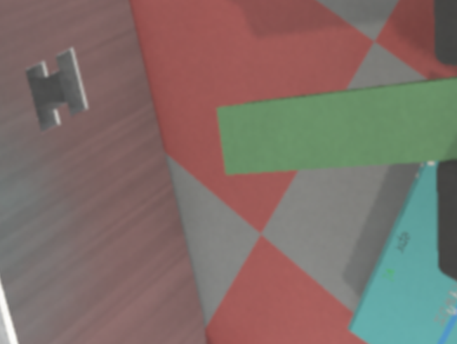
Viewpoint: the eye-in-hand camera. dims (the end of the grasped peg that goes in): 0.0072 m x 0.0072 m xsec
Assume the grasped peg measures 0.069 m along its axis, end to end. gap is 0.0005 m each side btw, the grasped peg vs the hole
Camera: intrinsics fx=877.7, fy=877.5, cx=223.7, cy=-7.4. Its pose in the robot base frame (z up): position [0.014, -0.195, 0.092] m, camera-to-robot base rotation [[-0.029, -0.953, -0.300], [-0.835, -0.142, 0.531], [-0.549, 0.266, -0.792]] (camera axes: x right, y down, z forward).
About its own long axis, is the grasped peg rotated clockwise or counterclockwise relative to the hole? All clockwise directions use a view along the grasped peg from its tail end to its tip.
clockwise

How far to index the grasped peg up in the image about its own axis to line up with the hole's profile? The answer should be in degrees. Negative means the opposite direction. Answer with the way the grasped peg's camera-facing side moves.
-15

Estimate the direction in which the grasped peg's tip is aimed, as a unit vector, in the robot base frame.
[-0.31, 0.95, 0.03]

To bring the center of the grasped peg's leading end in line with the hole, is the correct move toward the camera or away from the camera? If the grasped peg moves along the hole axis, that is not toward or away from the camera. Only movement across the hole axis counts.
toward

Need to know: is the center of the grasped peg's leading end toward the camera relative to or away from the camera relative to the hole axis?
away

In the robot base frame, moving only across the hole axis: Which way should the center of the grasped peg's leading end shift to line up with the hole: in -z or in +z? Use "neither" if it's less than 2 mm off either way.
neither

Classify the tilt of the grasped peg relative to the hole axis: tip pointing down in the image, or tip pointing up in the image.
down

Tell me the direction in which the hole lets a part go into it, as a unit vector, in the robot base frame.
[-0.21, 0.98, 0.00]
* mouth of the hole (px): (57, 90)
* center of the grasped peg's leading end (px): (240, 136)
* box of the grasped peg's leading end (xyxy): [217, 101, 261, 172]
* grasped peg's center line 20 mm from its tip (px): (406, 120)
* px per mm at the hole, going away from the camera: 5.8
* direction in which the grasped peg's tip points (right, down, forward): [-0.80, 0.17, 0.57]
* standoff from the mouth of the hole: 27.0 mm
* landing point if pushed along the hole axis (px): (67, 130)
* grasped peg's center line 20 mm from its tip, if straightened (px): (408, 142)
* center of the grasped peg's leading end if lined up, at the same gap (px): (230, 90)
